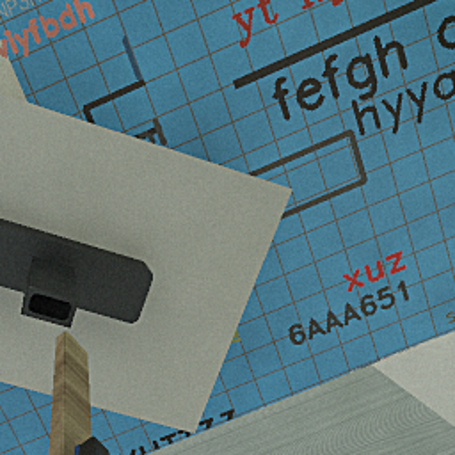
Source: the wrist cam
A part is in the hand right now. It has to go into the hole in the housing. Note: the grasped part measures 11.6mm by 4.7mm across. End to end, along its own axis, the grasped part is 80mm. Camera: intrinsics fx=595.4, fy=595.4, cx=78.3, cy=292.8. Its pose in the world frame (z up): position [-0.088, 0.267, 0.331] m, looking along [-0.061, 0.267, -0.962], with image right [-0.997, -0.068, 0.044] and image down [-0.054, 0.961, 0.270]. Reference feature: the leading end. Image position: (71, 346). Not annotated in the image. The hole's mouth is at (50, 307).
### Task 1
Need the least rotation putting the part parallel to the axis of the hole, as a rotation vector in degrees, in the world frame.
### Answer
[6, -2, 0]
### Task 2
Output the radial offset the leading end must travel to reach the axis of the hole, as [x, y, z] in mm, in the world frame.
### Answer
[7.8, -12.6, 0.0]
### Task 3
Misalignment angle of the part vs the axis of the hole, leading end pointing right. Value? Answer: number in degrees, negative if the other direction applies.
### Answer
+2.2
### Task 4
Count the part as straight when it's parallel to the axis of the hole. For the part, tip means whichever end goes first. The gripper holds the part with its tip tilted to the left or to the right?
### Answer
The tip is tilted to the right.
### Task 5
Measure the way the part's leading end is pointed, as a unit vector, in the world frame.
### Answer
[-0.03, -0.11, -0.99]
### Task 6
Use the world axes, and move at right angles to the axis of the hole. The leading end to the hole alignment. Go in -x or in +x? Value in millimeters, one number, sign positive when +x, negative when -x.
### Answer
+7.8
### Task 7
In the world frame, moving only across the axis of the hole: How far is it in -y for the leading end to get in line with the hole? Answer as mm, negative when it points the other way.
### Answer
+12.6
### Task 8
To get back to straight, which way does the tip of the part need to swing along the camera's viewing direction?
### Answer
Away from the camera
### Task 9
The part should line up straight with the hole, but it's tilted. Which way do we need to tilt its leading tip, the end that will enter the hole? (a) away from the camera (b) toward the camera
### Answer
a
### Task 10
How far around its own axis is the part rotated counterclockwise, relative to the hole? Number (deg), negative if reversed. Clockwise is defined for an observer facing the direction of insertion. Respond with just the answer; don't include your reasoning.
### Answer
-32.0
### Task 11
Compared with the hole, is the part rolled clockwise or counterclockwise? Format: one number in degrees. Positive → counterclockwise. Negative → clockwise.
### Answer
-32.0
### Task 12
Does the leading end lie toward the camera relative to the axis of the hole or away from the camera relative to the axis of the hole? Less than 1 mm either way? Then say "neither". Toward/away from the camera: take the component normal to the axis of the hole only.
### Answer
away
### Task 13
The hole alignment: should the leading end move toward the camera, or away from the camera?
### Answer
toward
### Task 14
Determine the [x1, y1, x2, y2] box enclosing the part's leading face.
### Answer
[54, 330, 89, 362]
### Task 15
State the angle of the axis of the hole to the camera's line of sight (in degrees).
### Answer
17.1
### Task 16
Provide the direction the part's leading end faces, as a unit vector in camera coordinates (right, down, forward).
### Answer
[-0.01, -0.37, 0.93]
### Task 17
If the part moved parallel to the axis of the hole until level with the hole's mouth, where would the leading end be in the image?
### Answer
(71, 345)
